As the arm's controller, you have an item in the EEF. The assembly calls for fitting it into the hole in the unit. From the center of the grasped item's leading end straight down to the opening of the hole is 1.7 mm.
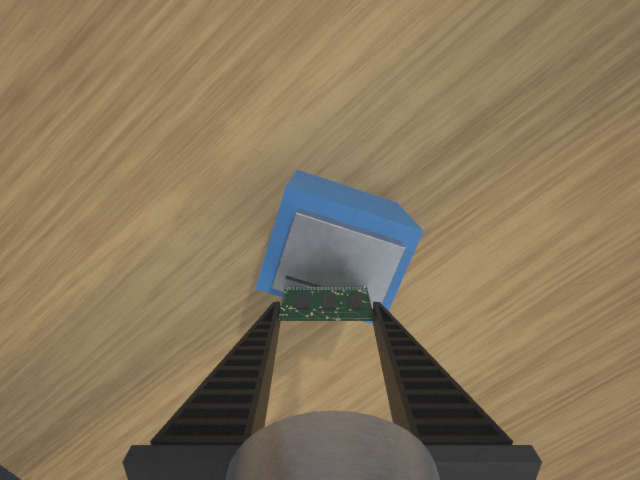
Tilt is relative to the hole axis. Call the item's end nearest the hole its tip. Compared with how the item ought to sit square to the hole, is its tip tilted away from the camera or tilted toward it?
Toward it

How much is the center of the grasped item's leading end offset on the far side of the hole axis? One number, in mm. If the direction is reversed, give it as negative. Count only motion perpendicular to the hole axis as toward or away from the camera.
-2

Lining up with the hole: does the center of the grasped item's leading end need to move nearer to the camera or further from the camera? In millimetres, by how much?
2 mm further

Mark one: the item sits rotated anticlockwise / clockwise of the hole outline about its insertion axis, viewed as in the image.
anticlockwise

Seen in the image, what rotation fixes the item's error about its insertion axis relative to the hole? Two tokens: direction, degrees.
clockwise 18

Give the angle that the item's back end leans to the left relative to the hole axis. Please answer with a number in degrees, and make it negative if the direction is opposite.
-1

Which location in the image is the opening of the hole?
(325, 289)

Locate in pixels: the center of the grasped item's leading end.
(325, 287)

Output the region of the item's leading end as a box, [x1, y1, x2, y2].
[285, 286, 366, 288]

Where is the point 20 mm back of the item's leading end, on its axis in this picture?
(326, 307)

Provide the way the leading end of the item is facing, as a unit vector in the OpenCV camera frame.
[0.00, -0.39, 0.92]

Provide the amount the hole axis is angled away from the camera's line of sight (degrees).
26

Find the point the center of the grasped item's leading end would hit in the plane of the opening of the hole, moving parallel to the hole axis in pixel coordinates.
(325, 286)

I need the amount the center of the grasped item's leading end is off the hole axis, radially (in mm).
2
